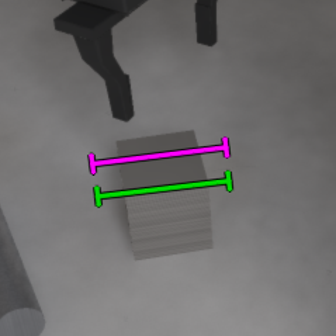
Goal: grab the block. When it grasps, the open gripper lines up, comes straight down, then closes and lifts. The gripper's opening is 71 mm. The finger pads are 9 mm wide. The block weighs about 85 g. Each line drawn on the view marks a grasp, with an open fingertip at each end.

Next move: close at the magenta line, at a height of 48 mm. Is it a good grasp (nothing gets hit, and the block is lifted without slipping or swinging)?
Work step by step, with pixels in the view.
Open fingertips: (92, 163) and (226, 147)
Way in: clear.
Between the pads: nothing. They close 2 mm short of it.
Answer: No
